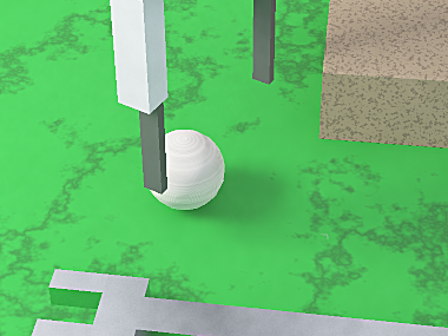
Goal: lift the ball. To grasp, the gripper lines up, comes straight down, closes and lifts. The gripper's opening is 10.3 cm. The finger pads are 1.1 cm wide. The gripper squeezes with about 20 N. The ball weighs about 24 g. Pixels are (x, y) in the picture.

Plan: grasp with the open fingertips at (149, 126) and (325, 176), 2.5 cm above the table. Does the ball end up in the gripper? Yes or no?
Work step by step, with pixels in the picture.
Way in: clear.
The fingers overlap it by 1.0 cm from their tips.
They only catch its edge, so the first finger pushes it aside.
Answer: No
